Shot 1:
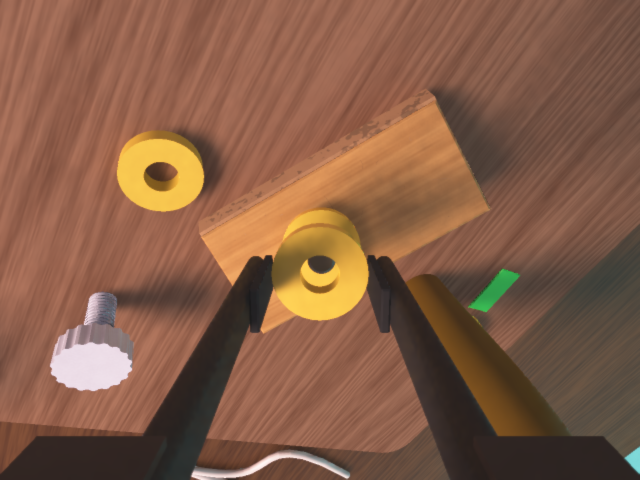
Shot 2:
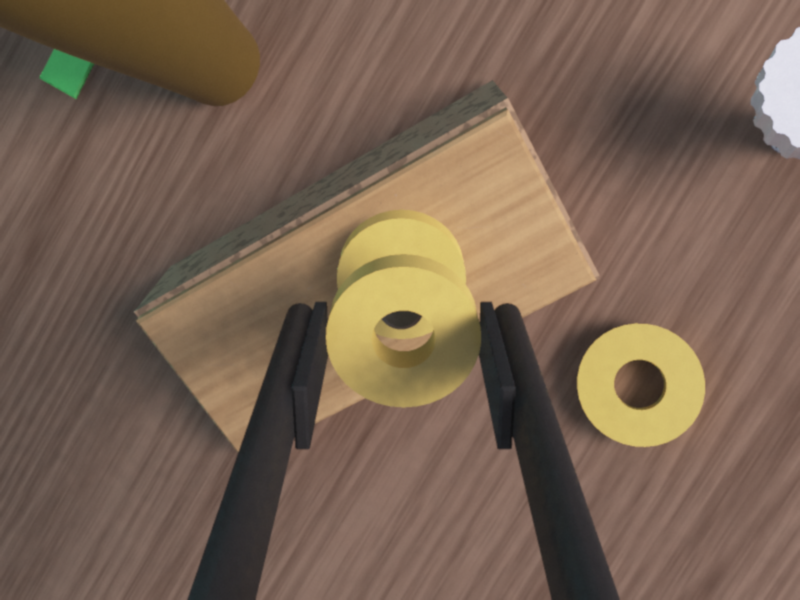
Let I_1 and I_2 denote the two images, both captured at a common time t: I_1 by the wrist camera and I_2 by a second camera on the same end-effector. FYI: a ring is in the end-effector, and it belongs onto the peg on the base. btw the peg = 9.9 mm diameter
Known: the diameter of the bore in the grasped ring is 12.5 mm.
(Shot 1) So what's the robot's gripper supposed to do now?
It's lined up and straight, so push it straight on.
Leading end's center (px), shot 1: (319, 268)
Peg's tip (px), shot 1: (321, 261)
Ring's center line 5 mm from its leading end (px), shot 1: (320, 272)
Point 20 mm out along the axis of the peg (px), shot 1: (321, 277)
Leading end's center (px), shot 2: (403, 323)
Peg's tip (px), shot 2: (401, 310)
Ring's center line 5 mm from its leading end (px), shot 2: (403, 334)
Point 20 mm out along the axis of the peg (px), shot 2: (400, 352)
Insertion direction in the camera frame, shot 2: [0.00, -0.38, 0.93]
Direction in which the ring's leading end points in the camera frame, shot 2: [0.00, -0.38, 0.93]
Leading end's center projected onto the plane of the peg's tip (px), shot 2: (403, 309)
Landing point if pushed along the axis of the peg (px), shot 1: (319, 262)
